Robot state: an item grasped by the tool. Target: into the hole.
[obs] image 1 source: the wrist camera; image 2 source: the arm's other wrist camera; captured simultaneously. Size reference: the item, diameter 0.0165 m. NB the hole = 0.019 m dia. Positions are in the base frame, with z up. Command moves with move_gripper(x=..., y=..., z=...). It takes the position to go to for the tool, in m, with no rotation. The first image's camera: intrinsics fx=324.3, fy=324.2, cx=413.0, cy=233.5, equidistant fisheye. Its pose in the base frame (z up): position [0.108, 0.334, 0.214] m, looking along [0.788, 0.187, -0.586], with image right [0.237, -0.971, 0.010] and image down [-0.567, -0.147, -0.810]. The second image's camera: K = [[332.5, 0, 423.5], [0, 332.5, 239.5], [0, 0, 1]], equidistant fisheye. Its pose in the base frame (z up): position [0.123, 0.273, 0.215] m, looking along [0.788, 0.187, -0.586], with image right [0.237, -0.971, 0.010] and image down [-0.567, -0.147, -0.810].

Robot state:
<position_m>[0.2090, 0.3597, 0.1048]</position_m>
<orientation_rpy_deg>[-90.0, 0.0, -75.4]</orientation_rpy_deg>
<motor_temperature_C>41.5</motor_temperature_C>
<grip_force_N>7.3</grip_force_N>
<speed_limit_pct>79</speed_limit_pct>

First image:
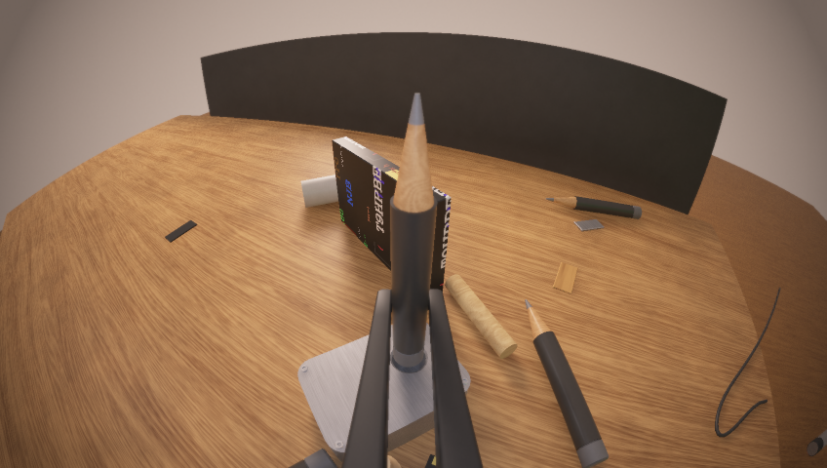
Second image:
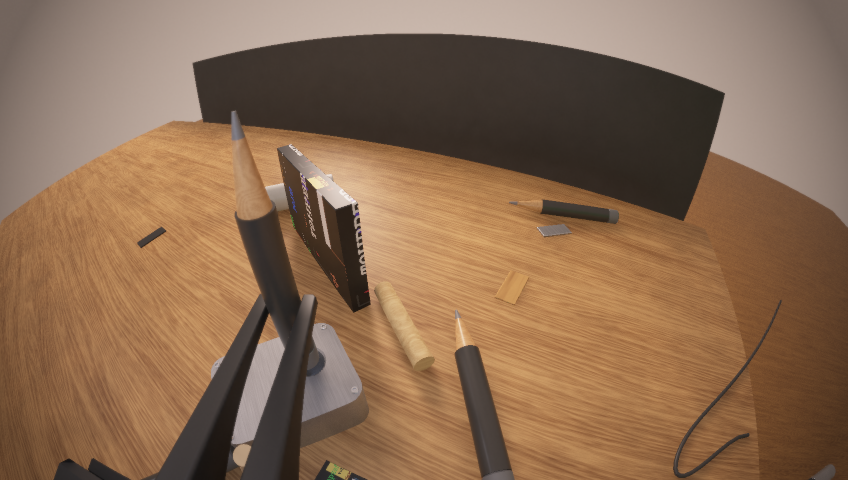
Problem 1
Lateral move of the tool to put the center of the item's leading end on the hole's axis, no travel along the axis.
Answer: move_gripper(x=0.2104, y=0.3597, z=0.1048)
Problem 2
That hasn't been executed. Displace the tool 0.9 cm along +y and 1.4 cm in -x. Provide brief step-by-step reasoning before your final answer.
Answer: Now at [0.2090, 0.3597, 0.1048]
Move by [-0.0140, 0.0090, 0.0000]
x: 0.2090 - 0.0140 = 0.1950
y: 0.3597 + 0.0090 = 0.3687
z: 0.1048 + 0.0000 = 0.1048
Answer: move_gripper(x=0.1950, y=0.3687, z=0.1048)
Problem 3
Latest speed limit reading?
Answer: 79%
